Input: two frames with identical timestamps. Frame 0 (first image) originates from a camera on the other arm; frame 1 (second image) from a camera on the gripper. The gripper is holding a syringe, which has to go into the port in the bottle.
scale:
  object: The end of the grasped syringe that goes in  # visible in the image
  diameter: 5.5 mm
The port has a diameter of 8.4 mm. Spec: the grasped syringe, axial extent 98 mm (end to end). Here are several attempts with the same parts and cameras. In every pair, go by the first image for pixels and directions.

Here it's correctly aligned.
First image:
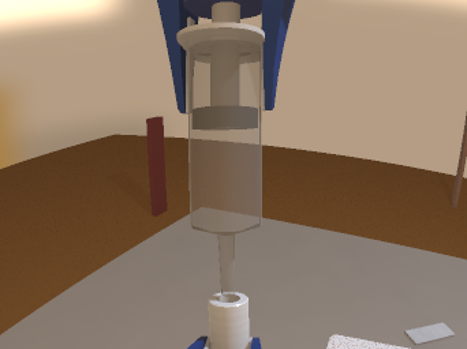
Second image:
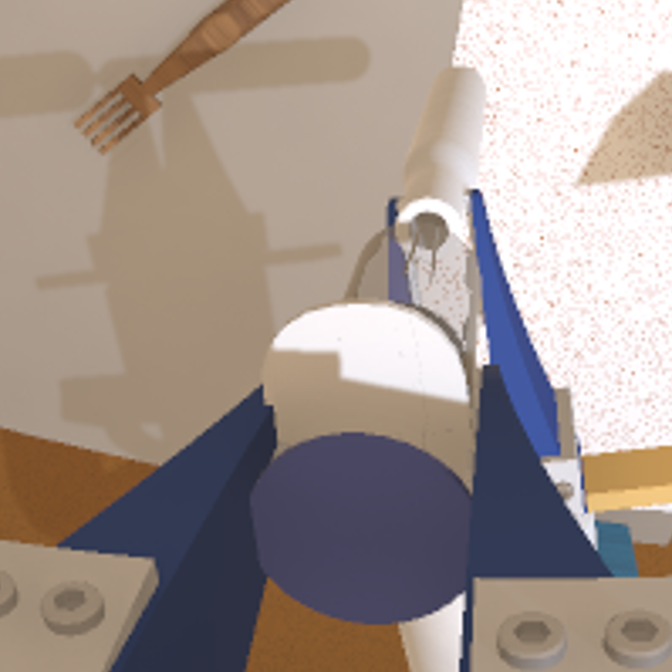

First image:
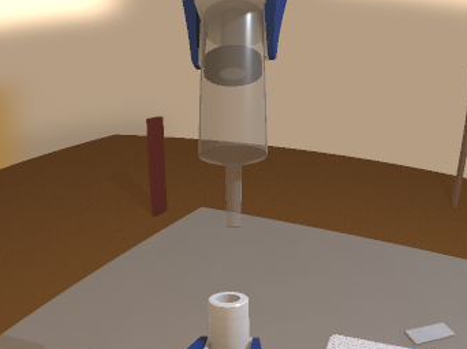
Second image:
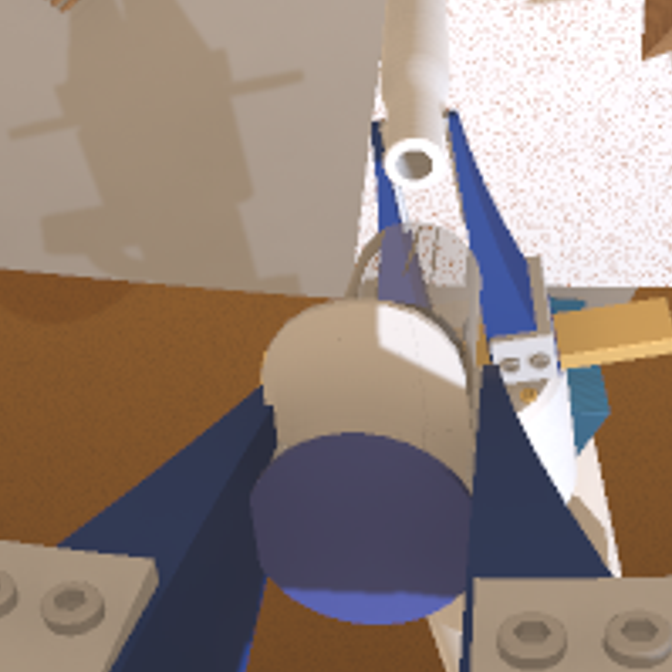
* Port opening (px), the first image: (228, 298)
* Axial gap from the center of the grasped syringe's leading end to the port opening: 24.8 mm

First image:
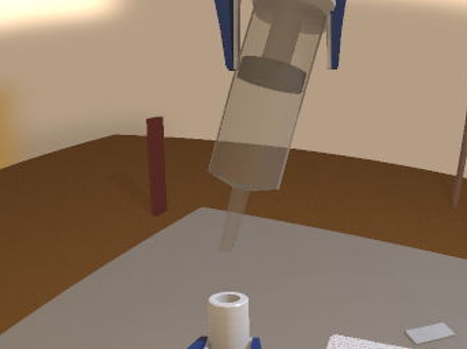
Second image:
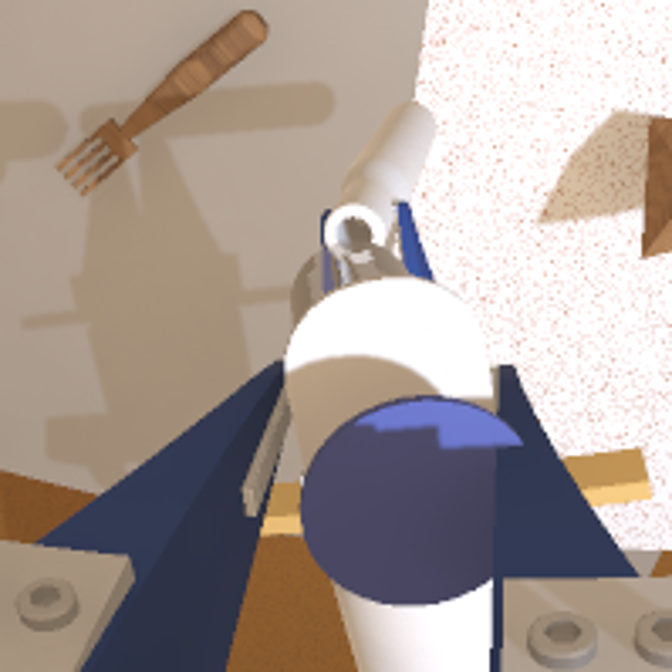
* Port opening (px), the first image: (228, 298)
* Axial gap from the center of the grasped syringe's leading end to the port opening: 17.0 mm

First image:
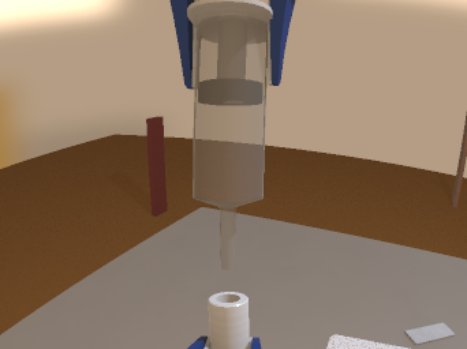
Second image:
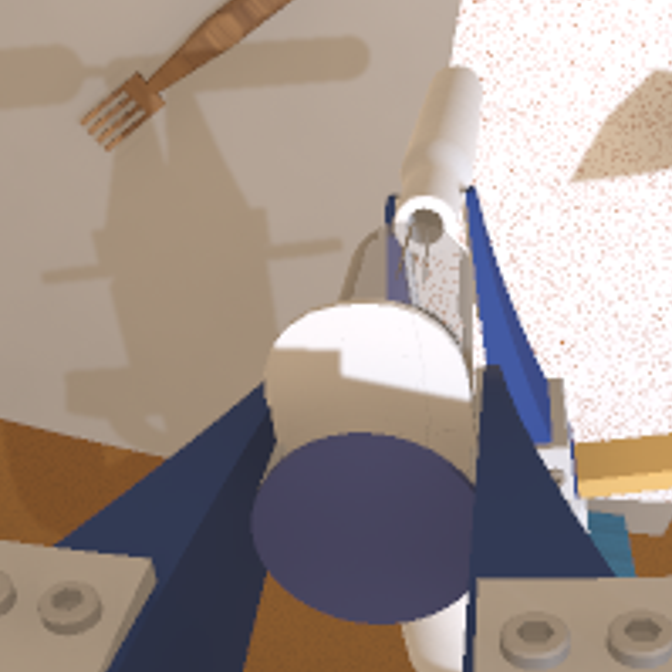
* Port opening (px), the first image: (228, 298)
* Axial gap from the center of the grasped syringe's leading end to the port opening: 10.1 mm
